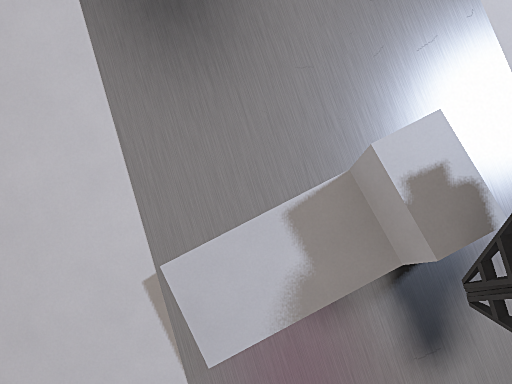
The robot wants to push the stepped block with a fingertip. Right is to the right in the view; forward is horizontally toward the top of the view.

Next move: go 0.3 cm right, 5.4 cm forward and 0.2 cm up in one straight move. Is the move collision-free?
No.
